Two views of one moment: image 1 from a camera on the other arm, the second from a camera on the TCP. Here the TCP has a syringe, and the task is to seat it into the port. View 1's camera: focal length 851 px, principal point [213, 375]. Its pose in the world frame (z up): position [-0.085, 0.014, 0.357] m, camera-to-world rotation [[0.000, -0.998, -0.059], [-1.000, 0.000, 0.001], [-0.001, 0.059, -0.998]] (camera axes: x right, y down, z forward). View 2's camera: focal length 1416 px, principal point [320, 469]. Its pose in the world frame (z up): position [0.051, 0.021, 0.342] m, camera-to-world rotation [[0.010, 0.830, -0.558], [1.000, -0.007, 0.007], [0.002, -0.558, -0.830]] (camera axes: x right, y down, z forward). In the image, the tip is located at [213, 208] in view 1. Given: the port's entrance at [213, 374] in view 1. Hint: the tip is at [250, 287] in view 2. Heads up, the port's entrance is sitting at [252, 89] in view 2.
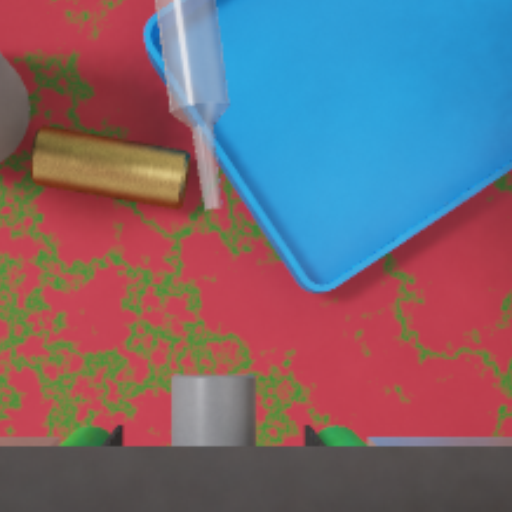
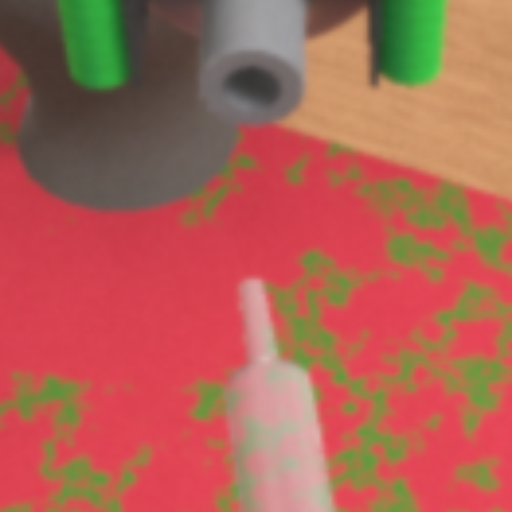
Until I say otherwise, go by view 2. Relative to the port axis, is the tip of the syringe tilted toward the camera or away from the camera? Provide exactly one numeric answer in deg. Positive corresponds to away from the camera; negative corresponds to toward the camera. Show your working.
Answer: If it were straight, the syringe would be seen about 51° from end-on
It's seen about 45° from end-on
Its tail end leans 51 - 45 = 6° toward the camera, so its tip points away from the camera
So: 6

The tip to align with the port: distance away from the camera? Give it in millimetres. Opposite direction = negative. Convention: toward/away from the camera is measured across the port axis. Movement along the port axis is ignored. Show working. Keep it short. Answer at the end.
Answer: View 2: tip at [250, 287], port at [252, 89]
View 1: tip at [213, 208], port at [213, 374]
Let g be the gap along the axis, d the offset away from view 2's camera, and s the offset to the right in view 2
s ≈ 0.4 mm
In view 2 it looks 23.7 mm out along the axis: 0.69 g + 0.73 d = 23.7
In view 1 it looks 28.4 mm out along the axis: 1.0 g + 0.02 d = 28.4
Solving: g = 28.3 mm, d = 5.7 mm
So: -5.7

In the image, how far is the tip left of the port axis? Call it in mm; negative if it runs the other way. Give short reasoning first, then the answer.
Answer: Tip at [250, 287], port at [252, 89]
Gap along the axis ≈ 28.3 mm
Pushed straight in, it lands at [254, 121]
Its miss has a component of 2.9 px right
Scale that way ≈ 7.61 px/mm
Offset = 2.9 / 7.61 = 0.4 mm
So: -0.4

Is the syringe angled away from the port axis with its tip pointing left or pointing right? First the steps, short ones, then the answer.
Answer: Tip at [250, 287]
30 mm back along its center line: [282, 478]
If it were straight, that would be at [246, 496]
The difference has a component of 34.8 px right
At about 9.02 px/mm, that's 34.8 / 9.02 = 3.9 mm
Its tail end leans asin(3.9 / 30) = 7° that way, so its tip points left
So: left
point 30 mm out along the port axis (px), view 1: [213, 192]
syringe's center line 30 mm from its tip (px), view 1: [189, 27]
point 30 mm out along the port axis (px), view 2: [248, 267]
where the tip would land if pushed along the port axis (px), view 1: [213, 374]
